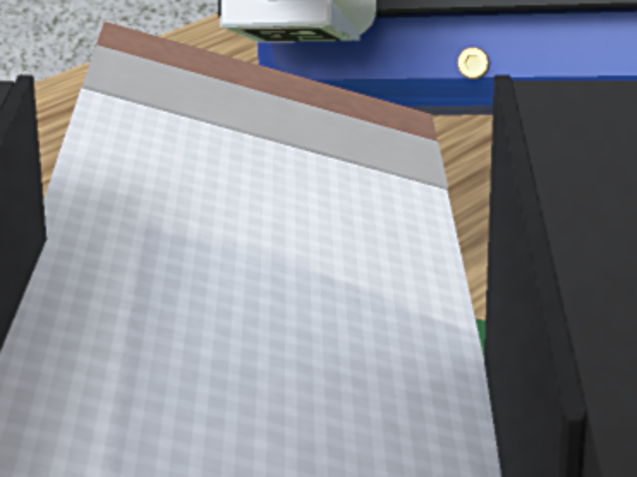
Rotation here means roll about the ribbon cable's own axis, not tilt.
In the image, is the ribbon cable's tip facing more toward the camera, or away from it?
away

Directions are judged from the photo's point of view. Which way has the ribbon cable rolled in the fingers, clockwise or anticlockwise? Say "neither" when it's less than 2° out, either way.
clockwise
